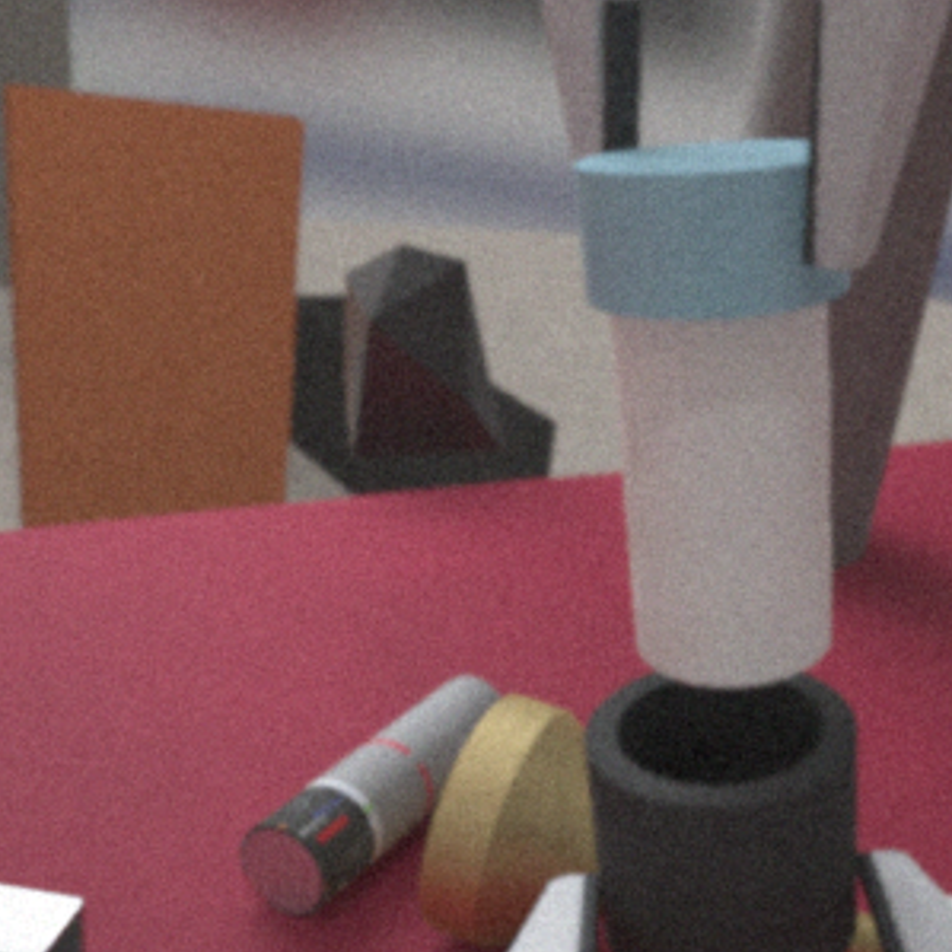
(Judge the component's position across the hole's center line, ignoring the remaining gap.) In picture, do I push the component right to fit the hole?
No

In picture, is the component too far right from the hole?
Yes

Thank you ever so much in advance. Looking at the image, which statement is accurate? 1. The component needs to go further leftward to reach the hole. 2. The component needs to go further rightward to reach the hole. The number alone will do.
1

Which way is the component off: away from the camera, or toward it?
away
